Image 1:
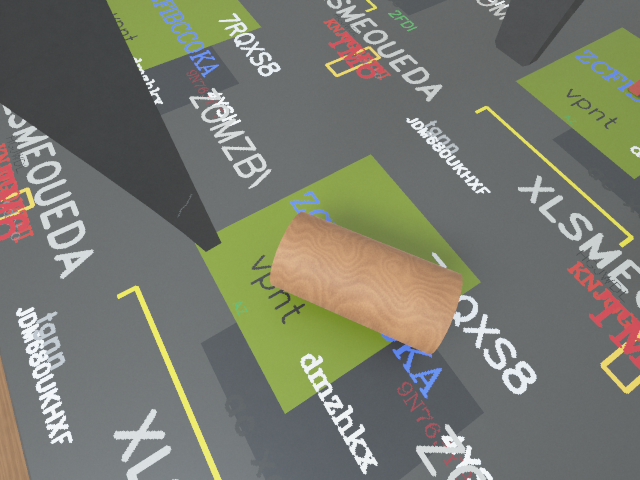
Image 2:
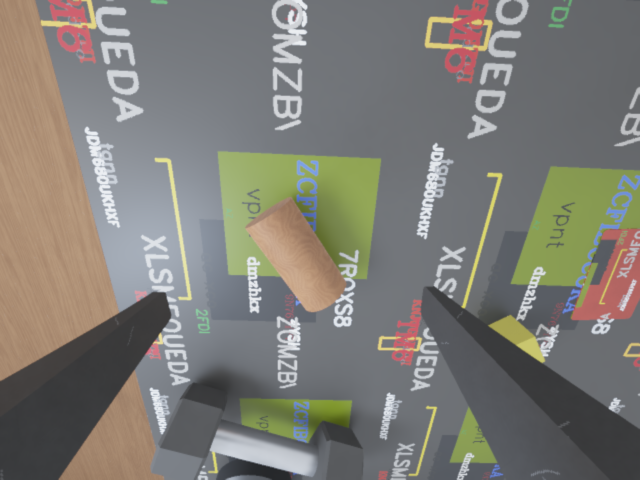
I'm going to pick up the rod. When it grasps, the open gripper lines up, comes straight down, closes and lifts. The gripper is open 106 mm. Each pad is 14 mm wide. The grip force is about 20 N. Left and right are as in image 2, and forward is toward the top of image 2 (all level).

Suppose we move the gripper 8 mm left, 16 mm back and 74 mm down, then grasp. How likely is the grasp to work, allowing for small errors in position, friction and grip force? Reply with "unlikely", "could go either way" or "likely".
unlikely
